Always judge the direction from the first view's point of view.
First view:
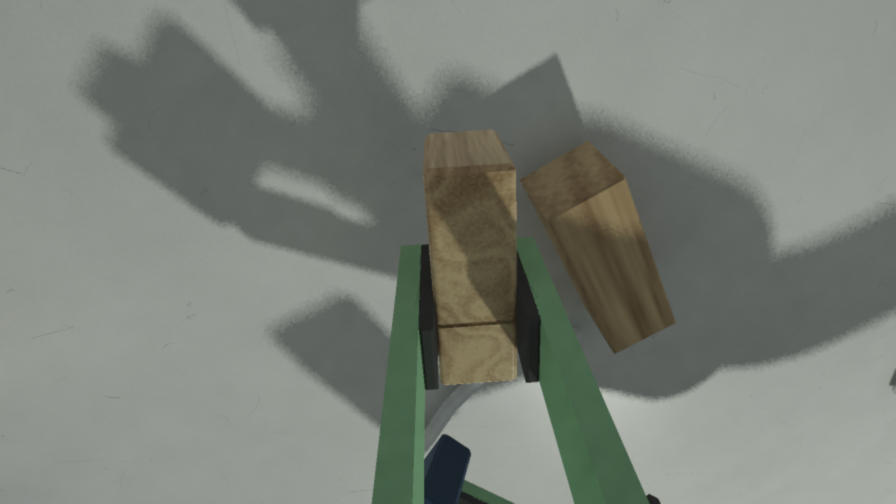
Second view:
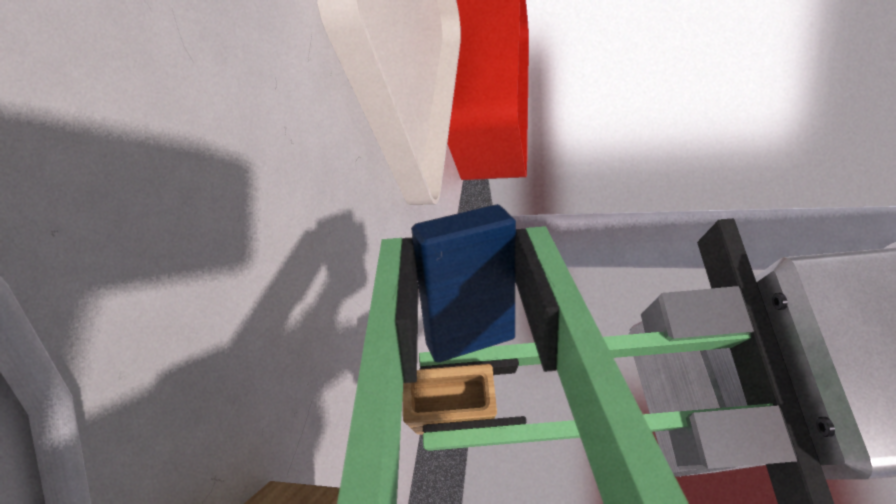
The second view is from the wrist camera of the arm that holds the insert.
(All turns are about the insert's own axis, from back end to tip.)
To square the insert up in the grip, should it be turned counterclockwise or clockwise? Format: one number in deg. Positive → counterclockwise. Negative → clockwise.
17
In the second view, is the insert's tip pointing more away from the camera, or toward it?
away
